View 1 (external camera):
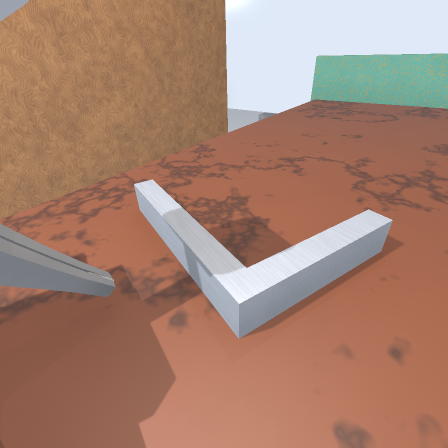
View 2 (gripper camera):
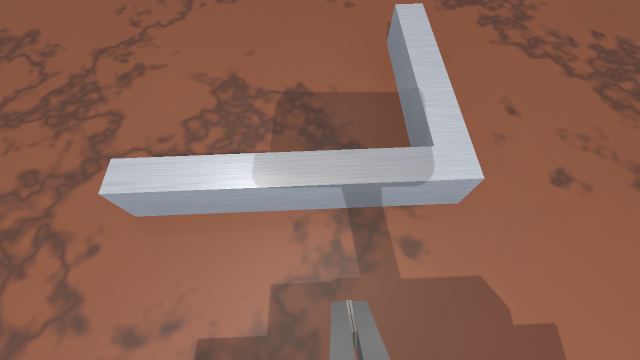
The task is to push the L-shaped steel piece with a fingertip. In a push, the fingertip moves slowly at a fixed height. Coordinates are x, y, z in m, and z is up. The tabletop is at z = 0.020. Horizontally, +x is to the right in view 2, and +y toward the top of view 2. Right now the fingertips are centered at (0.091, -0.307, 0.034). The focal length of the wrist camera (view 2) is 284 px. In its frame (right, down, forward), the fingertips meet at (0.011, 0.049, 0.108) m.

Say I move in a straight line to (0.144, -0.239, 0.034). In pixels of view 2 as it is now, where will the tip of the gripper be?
(449, 154)

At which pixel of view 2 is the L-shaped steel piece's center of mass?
(351, 137)

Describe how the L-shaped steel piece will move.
It slides, and turns counterclockwise by about 10° (seen from above).
